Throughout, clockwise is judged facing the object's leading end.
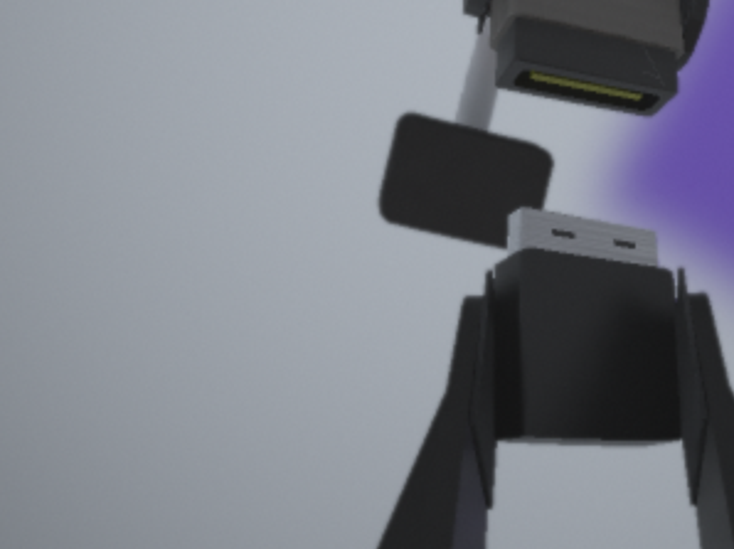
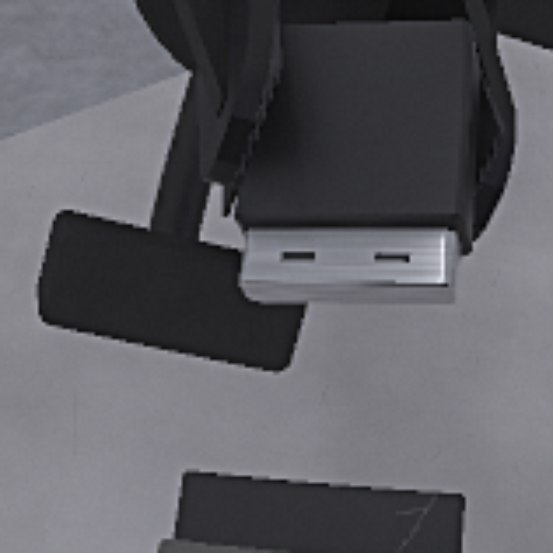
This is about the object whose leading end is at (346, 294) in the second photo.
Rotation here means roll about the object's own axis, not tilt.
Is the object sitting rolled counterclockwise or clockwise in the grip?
Counterclockwise
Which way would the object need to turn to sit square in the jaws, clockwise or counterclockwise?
Clockwise
